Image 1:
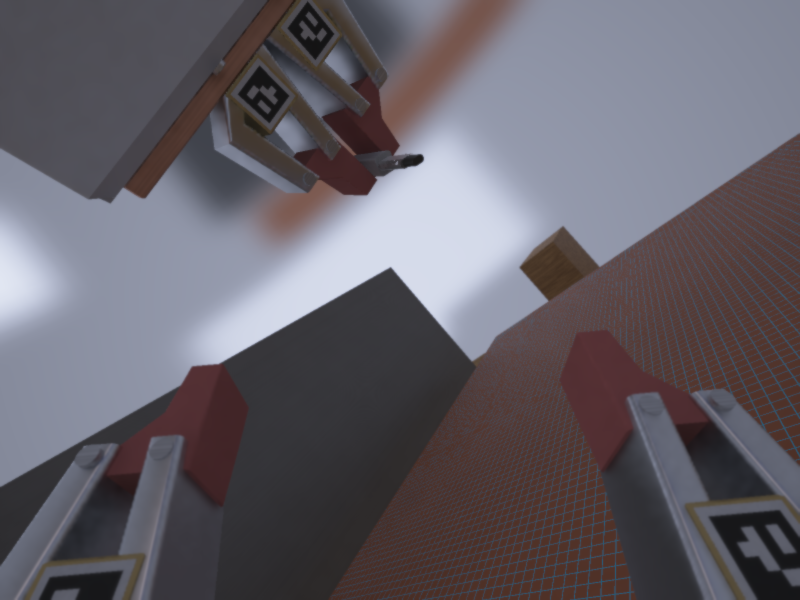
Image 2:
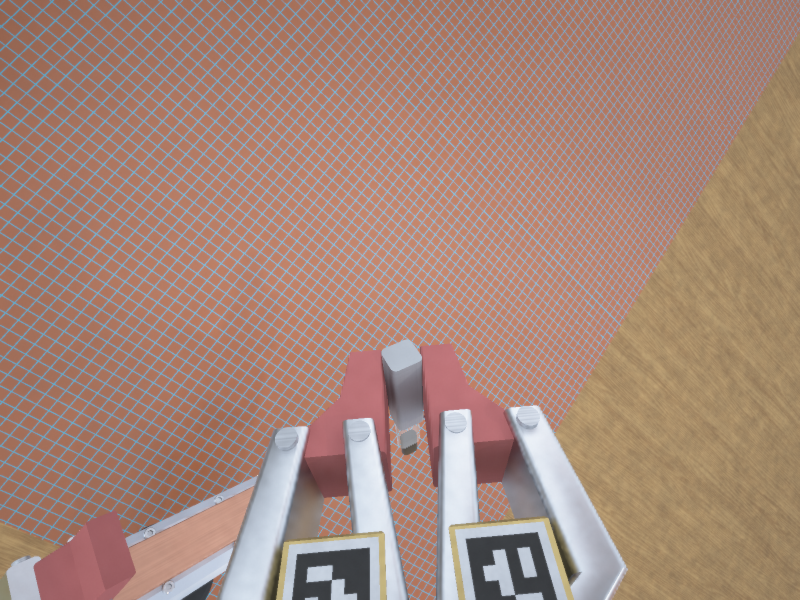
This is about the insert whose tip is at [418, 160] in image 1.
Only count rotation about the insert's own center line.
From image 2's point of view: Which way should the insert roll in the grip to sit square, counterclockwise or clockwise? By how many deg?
Clockwise, 23 degrees
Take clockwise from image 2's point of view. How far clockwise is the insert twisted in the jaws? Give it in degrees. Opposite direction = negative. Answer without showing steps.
-23
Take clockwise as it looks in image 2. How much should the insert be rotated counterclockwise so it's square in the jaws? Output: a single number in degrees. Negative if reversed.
-23
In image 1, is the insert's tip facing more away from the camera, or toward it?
Toward
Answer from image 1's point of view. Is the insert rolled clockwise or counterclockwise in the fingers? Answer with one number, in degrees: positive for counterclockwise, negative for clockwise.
-23
